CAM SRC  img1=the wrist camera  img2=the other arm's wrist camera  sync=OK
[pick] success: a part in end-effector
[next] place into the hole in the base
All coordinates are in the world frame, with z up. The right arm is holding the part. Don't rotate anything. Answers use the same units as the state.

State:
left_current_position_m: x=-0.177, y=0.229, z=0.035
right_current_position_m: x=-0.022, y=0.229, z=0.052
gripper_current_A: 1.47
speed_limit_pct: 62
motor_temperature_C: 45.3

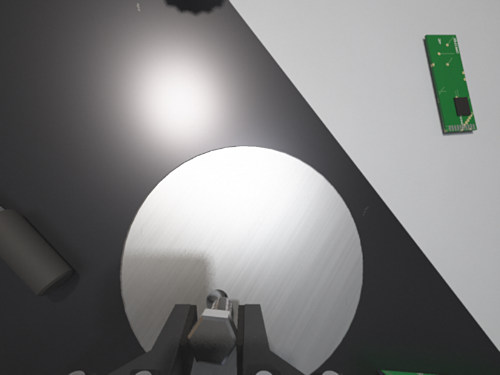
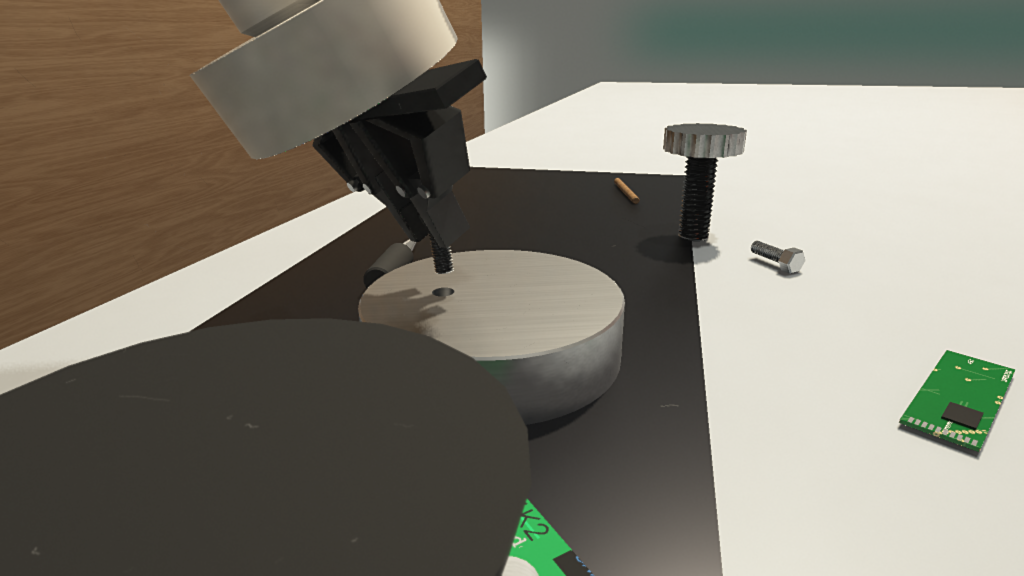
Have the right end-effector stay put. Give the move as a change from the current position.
x=0.000, y=0.000, z=0.000
